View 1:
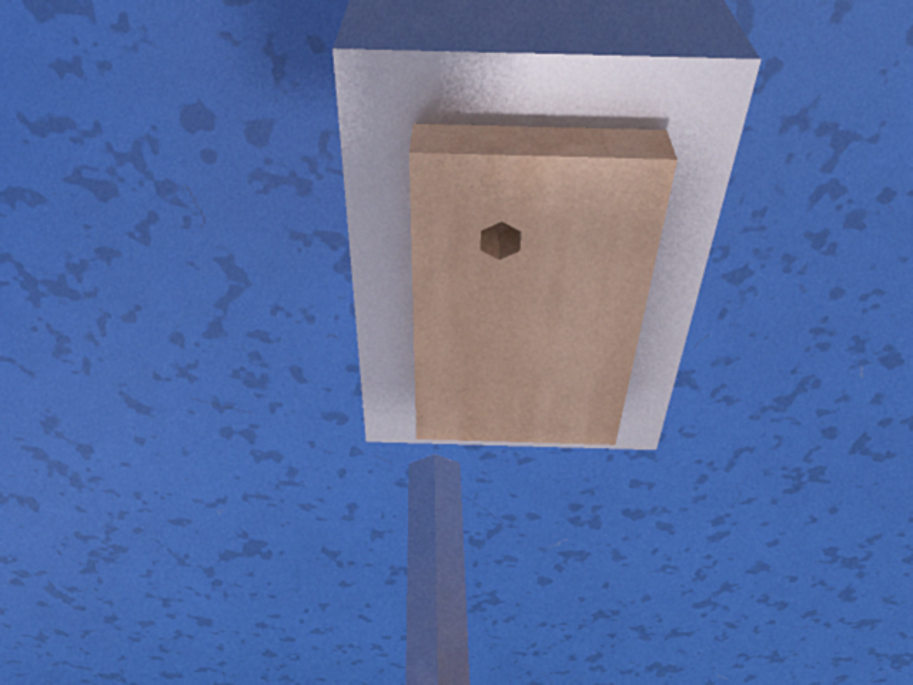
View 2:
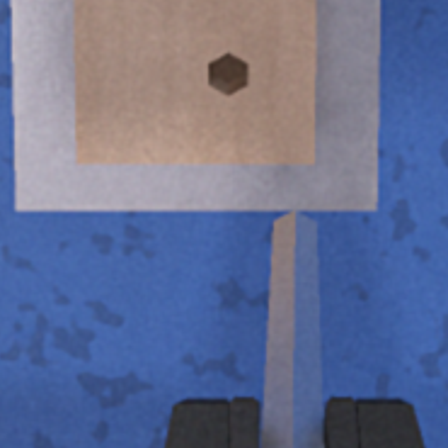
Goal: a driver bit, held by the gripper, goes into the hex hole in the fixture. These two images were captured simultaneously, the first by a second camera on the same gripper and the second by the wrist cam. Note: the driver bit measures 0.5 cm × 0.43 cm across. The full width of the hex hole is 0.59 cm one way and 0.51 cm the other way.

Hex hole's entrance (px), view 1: (500, 241)
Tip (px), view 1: (434, 469)
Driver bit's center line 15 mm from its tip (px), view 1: (436, 638)
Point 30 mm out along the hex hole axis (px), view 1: (505, 415)
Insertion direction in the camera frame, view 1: [0.02, -0.66, 0.75]
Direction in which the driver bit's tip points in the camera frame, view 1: [-0.03, -0.69, 0.72]
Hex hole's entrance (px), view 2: (228, 74)
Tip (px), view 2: (295, 232)
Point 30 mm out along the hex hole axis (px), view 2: (229, 153)
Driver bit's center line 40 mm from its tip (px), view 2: (292, 430)
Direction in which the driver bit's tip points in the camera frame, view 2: [0.06, -0.10, 0.99]
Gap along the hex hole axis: 40.7 mm
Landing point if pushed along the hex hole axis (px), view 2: (278, 108)
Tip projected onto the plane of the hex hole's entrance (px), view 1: (448, 209)
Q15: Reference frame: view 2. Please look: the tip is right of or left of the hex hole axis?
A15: Right
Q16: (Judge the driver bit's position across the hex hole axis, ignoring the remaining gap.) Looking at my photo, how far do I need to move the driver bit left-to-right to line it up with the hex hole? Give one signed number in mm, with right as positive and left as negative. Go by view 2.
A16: -6.2 mm
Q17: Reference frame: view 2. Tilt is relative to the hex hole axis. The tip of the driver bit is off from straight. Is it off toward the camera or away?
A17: away
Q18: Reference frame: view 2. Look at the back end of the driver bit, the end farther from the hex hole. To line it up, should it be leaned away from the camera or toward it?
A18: Away
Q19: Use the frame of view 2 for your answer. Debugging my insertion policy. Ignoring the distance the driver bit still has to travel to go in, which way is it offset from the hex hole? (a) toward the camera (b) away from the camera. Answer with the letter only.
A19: b
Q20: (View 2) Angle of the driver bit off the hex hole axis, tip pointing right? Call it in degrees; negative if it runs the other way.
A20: +3
